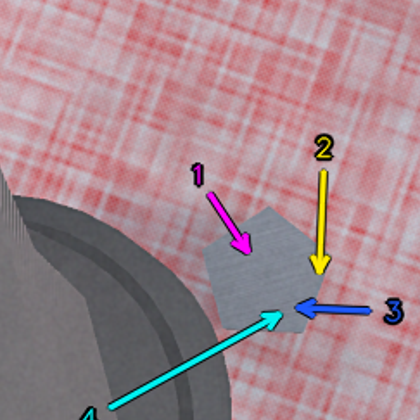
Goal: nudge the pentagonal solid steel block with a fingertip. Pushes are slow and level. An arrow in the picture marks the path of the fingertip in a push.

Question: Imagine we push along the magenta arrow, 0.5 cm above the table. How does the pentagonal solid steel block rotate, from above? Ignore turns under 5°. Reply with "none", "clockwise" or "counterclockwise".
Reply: none
